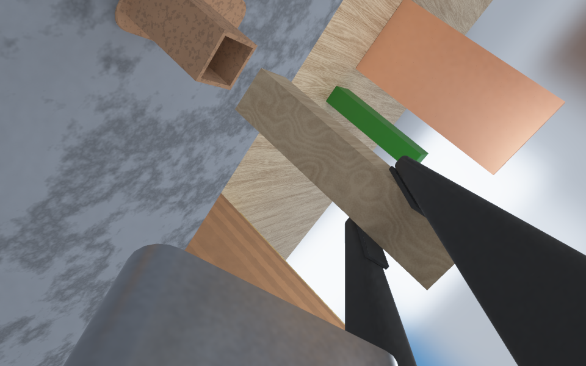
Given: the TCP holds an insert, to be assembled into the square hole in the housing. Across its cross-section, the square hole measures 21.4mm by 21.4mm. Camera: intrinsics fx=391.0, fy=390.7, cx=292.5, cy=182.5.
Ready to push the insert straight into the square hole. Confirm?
Yes. It's lined up and straight, so slide it straight in.
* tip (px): (260, 92)
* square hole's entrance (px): (227, 62)
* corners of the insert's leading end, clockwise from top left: (261, 67), (285, 77), (260, 114), (234, 109)
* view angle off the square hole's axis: 53°
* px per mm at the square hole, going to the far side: 1.4
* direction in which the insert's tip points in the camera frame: [-0.68, -0.66, 0.31]
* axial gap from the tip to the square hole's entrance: 23 mm
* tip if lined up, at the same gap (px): (261, 92)
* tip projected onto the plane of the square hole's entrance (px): (227, 63)
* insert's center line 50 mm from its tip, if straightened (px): (342, 166)
